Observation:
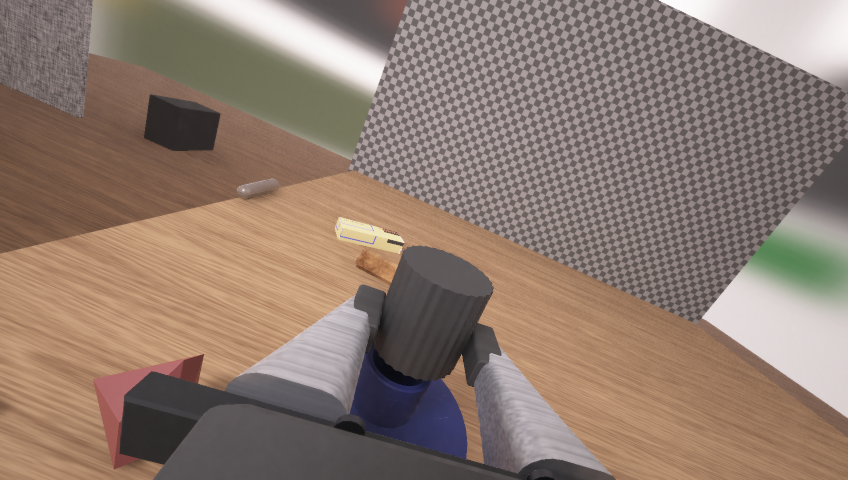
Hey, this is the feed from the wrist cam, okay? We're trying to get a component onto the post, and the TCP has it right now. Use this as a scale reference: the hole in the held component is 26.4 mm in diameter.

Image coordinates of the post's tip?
(400, 362)

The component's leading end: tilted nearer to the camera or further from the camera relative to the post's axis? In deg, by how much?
further, 1°

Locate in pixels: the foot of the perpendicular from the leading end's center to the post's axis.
(408, 345)

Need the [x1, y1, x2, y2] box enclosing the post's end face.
[368, 338, 431, 390]

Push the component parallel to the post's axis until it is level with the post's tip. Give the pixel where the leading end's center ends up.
(406, 361)

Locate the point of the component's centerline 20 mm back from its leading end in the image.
(435, 297)

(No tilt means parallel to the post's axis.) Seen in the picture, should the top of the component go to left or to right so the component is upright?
right

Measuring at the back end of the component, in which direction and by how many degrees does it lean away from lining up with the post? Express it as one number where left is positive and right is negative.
+2°

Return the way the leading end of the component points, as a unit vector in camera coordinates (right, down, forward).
[-0.36, 0.88, 0.30]

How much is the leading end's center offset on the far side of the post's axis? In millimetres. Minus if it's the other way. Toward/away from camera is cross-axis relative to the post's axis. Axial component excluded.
1.7

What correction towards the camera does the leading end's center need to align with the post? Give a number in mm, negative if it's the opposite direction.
1.7

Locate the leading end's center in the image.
(414, 345)

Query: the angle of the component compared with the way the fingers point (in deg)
90°
